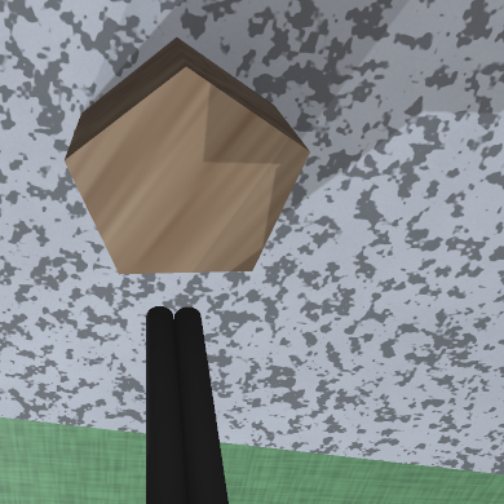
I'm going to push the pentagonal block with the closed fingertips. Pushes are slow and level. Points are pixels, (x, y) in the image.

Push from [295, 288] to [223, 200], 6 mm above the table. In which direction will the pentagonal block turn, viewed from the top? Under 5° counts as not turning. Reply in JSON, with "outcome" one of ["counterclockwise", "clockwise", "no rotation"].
{"outcome": "no rotation"}
